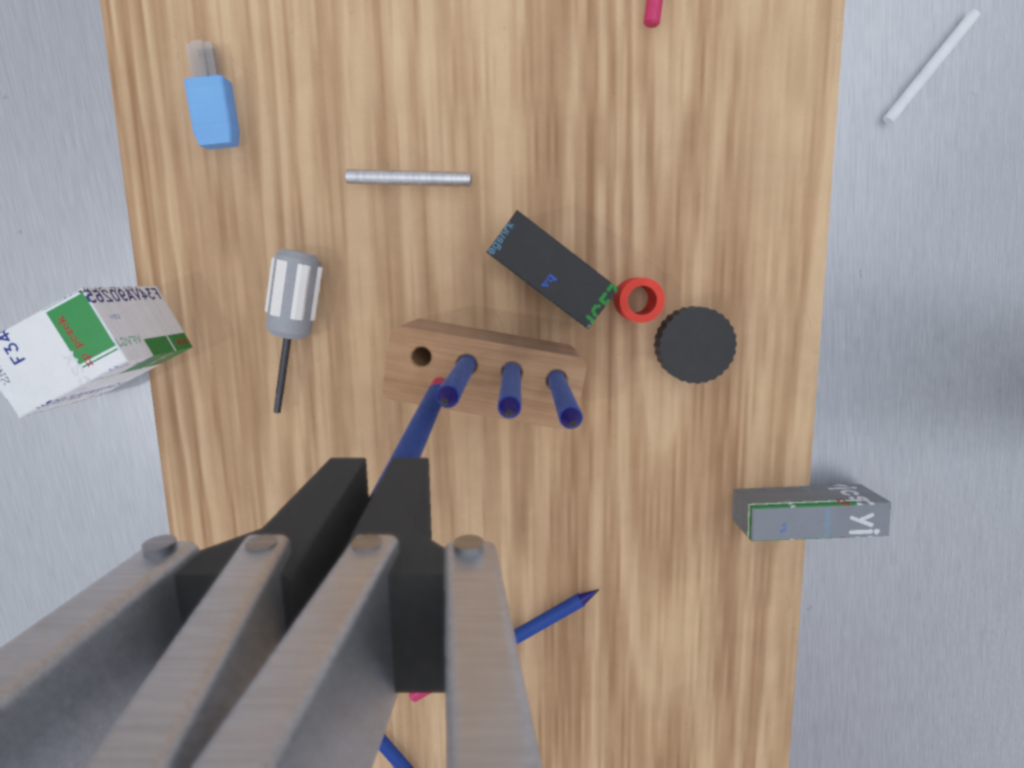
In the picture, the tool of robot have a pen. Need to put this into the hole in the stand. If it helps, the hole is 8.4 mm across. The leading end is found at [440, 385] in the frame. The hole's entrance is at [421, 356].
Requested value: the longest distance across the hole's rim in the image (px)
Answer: 20

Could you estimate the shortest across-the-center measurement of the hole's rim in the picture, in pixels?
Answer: 19

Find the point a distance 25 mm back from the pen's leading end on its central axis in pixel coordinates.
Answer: [432, 402]

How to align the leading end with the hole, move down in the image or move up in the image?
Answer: up

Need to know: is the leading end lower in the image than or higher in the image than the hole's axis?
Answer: lower

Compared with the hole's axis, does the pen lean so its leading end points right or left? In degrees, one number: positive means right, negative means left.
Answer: -1

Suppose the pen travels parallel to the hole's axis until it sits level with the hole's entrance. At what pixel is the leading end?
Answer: [443, 381]

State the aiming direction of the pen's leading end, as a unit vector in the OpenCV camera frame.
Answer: [0.00, -0.25, 0.97]

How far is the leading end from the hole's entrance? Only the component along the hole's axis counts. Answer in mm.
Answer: Hard to tell from nearly end-on: probably 2 to 28 mm. A look from the side would help.

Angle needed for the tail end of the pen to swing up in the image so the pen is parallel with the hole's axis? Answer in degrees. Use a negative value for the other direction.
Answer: 4

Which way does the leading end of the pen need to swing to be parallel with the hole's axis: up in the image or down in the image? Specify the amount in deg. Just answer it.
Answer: 4 deg down

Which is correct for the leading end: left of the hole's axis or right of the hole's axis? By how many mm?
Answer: 8.9 mm right

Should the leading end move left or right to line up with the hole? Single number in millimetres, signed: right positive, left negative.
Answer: -8.9
